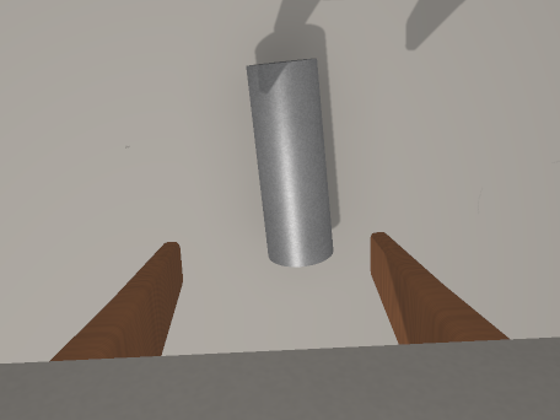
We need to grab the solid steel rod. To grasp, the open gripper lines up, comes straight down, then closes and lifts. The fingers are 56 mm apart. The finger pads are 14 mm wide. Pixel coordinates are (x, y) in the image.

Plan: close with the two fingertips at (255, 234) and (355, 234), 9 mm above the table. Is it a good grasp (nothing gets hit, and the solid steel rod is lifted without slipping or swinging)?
No
